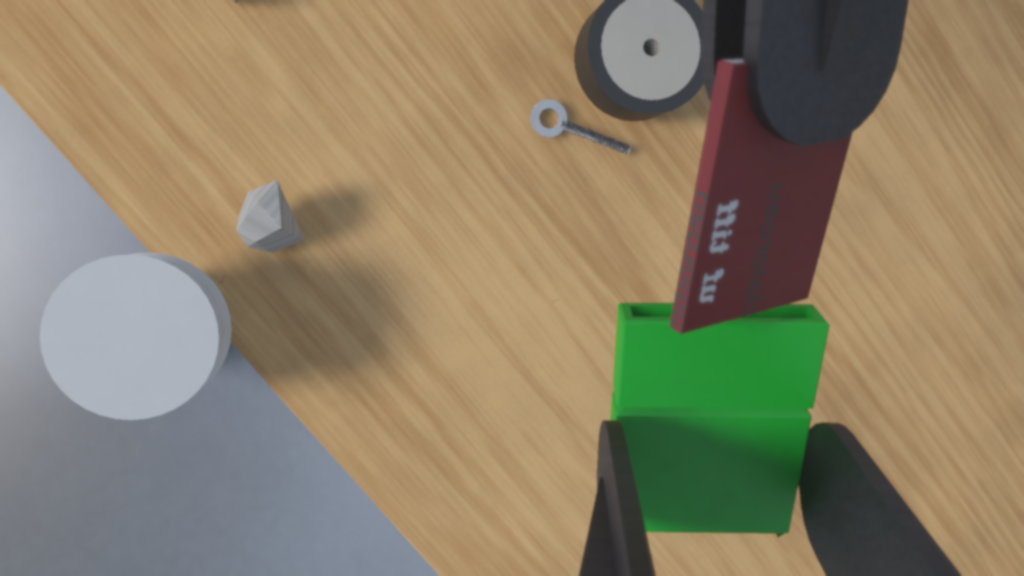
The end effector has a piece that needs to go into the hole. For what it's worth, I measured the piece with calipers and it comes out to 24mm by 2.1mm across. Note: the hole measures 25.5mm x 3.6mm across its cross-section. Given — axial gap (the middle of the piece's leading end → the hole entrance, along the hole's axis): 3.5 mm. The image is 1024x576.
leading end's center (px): (742, 313)
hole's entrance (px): (721, 312)
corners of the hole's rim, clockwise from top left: (629, 305), (807, 307), (816, 318), (632, 316)
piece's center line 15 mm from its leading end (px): (767, 203)
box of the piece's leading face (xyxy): [668, 293, 807, 335]
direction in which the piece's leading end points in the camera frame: [-0.08, 0.90, 0.42]
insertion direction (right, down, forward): [-0.01, 0.91, 0.41]
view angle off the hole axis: 65 degrees
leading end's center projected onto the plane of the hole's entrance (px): (738, 336)
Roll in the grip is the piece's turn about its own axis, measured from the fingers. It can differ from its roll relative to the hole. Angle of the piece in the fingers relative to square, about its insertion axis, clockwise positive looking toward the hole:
-9°
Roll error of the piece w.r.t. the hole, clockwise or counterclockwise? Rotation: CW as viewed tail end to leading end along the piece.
counterclockwise
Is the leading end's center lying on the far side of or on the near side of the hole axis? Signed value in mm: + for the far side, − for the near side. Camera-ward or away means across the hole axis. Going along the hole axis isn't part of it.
-7
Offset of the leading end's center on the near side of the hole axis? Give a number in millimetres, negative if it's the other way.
7
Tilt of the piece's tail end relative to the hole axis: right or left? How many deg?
4 degrees right
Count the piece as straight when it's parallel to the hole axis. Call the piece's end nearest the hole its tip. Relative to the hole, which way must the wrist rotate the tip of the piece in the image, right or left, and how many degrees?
Right, 4 degrees
